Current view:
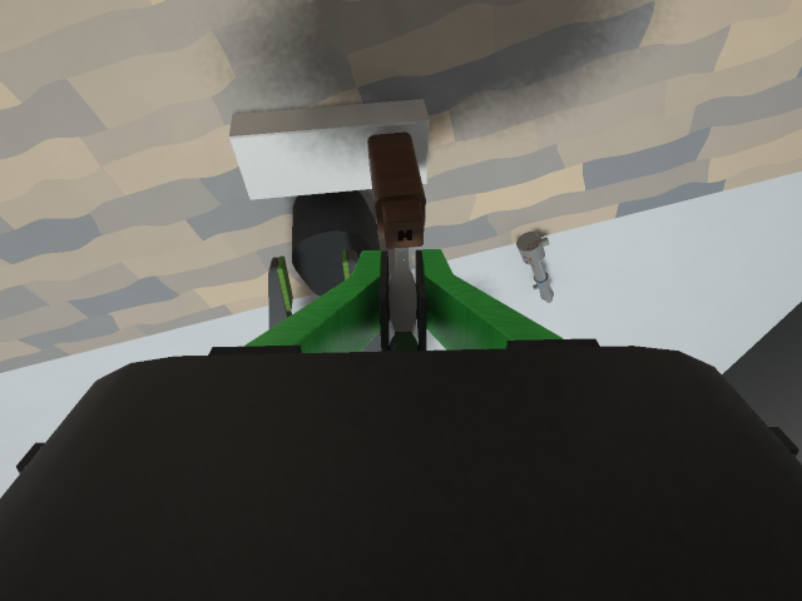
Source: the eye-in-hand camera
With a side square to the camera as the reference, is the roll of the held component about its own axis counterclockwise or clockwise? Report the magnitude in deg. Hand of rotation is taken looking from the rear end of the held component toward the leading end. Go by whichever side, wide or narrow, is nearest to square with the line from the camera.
Hard to tell from this view: probably between 22 degrees clockwise and 11 degrees counterclockwise. I'd look again from closer, or from another side.

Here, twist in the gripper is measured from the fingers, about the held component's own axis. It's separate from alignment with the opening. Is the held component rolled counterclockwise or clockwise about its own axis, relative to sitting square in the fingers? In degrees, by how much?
Unclear from this view: probably between 19 degrees clockwise and 14 degrees counterclockwise. I'd look again from closer, or from another side.

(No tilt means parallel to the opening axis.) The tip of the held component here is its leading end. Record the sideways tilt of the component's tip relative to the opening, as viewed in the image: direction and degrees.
Right, 6°

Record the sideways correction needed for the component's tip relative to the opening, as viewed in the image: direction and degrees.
Left, 6°

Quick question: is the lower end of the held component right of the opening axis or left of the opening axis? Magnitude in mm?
2.0 mm left

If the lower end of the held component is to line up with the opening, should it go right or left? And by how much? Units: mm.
2.0 mm right

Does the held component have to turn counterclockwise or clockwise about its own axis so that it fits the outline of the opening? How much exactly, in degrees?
Hard to tell from this view: probably between 8 degrees clockwise and 25 degrees counterclockwise. A closer look or another angle would help.

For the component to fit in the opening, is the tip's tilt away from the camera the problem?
Yes

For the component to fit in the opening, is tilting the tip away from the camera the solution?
No

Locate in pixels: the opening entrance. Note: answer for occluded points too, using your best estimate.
[405, 235]

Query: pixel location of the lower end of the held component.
[401, 252]

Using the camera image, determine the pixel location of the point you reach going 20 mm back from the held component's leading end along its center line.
[402, 301]

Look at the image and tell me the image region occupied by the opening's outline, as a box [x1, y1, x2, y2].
[397, 229, 412, 241]

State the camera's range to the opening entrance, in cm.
15.7 cm

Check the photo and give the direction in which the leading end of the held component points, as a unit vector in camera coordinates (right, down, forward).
[-0.01, -0.75, 0.66]

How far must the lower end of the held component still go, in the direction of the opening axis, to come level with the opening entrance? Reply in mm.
7.2 mm

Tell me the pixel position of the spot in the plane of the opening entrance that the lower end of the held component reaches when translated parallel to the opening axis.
[398, 235]
